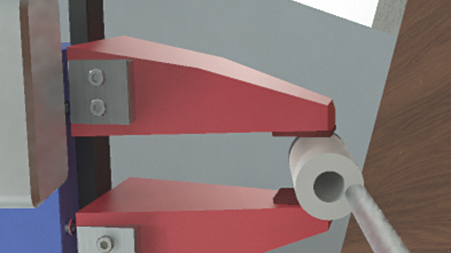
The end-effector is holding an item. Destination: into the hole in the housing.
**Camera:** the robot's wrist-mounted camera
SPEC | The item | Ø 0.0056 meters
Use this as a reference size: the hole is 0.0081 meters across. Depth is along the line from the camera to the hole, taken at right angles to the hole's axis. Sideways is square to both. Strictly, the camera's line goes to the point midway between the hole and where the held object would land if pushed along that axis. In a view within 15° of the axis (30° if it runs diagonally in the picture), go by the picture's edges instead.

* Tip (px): [356, 195]
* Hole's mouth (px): [329, 186]
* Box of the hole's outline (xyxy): [313, 171, 345, 202]
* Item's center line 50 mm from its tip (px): [390, 250]
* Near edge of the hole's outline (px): [323, 172]
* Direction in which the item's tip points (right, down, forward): [-0.02, -0.10, 0.99]
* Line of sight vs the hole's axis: 15.1°
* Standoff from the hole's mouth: 7 mm
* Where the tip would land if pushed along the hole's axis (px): [352, 188]
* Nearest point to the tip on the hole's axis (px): [332, 193]

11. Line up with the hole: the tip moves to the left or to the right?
Left

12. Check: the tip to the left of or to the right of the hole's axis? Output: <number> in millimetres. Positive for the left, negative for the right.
-5

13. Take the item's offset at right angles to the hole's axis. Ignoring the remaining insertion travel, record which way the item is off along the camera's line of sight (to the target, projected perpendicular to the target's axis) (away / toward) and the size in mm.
Away, 3 mm

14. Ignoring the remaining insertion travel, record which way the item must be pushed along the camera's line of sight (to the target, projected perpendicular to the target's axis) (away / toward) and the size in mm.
Toward, 3 mm

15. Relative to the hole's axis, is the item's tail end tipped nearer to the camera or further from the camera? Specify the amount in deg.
Nearer, 2.8°
